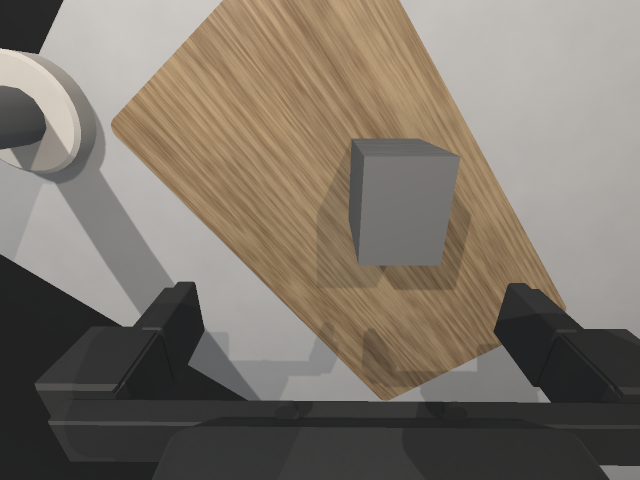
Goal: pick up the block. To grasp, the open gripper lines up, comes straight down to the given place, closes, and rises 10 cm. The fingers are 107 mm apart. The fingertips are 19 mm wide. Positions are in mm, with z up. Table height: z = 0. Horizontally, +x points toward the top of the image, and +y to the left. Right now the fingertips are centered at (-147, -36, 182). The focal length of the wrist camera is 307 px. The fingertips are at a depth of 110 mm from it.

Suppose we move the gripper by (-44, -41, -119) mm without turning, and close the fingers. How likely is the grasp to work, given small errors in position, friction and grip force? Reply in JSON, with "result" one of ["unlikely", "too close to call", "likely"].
{"result": "too close to call"}

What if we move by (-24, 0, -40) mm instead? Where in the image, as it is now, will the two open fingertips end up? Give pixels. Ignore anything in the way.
(236, 297) and (446, 298)

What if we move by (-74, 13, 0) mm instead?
(198, 436) and (430, 438)

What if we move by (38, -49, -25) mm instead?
(337, 186) and (620, 186)

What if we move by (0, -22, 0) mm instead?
(262, 307) and (562, 308)
